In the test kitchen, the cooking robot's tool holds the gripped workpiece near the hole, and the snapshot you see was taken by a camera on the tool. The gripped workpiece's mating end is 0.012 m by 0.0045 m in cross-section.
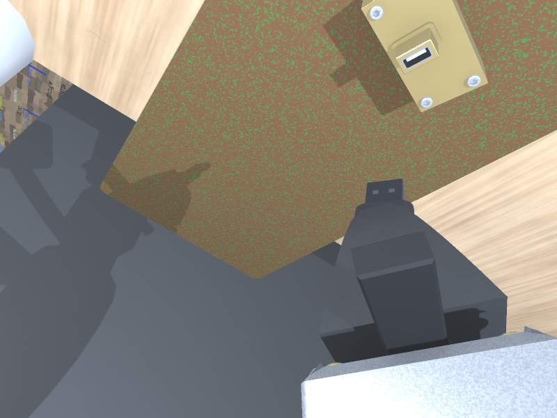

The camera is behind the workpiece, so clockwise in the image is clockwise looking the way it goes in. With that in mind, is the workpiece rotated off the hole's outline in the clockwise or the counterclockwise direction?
It's rotated off in the clockwise direction.

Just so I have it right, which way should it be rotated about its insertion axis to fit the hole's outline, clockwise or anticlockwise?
Anticlockwise

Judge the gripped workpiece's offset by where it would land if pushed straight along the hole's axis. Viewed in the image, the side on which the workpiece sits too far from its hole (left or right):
Left

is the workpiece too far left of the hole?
yes

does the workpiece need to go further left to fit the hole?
no
